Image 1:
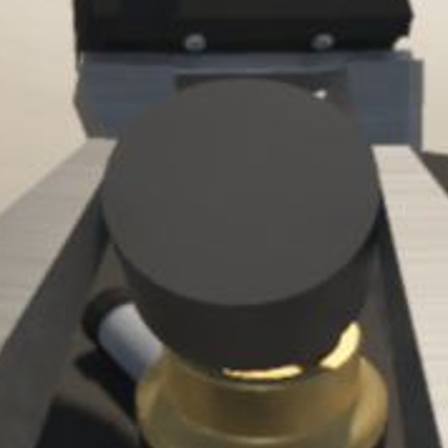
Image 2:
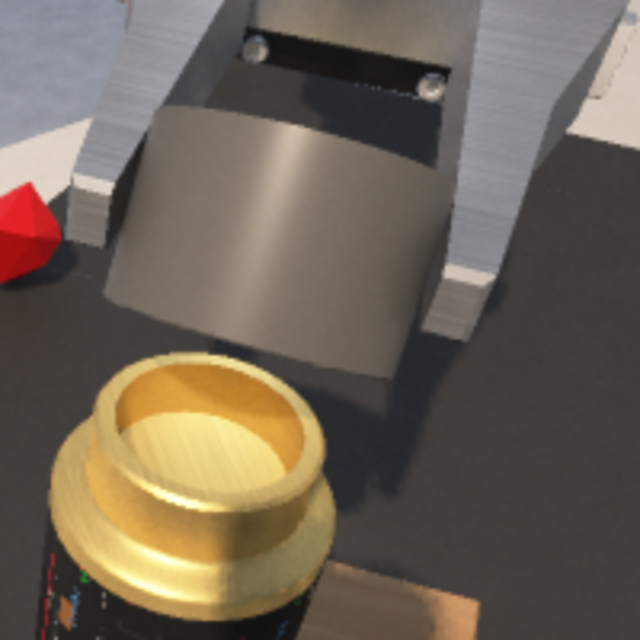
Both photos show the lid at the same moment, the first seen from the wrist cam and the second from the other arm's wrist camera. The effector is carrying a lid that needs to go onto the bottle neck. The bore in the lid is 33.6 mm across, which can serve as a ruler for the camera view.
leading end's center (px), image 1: [249, 264]
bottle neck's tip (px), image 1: [261, 331]
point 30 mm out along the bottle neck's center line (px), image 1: [260, 169]
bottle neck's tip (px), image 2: [209, 422]
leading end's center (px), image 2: [244, 336]
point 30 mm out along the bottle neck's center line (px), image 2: [254, 232]
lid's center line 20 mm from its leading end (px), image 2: [292, 181]
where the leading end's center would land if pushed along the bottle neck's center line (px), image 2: [224, 417]
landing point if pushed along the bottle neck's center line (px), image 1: [250, 337]
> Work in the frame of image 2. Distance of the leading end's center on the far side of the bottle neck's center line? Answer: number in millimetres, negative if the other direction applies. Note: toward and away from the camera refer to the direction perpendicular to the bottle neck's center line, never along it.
+1.8
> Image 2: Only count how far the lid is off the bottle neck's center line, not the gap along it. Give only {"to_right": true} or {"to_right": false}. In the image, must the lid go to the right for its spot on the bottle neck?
{"to_right": false}
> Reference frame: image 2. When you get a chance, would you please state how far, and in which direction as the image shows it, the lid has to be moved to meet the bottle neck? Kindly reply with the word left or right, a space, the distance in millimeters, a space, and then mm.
left 1.8 mm
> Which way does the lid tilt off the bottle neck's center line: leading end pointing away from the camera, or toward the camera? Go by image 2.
toward
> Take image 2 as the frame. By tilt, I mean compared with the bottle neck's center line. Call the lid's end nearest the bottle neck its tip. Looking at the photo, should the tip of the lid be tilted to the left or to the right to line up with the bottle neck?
To the right.
